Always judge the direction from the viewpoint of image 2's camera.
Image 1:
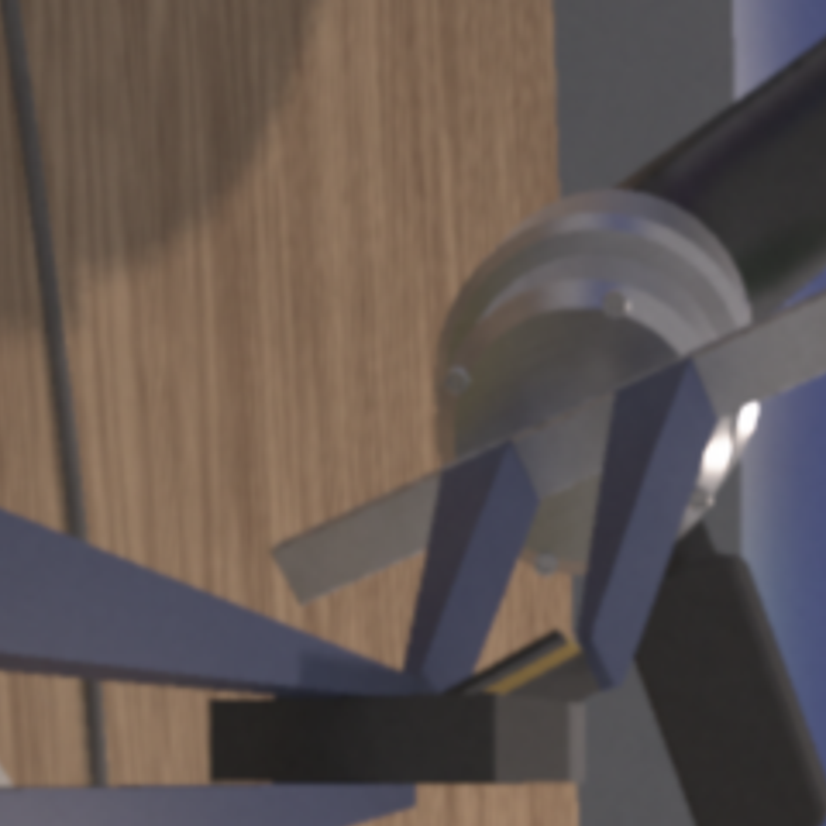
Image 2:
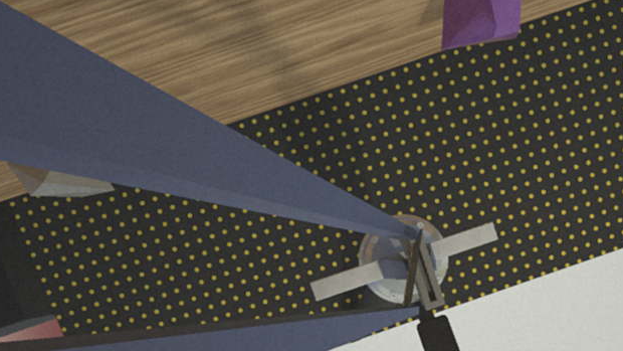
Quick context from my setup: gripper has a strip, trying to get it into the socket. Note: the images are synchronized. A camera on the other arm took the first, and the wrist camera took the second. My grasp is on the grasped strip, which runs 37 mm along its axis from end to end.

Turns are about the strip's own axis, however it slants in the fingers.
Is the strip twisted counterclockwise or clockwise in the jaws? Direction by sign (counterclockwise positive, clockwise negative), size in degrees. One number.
-8

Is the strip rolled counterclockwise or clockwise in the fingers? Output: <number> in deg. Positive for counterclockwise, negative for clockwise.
-8
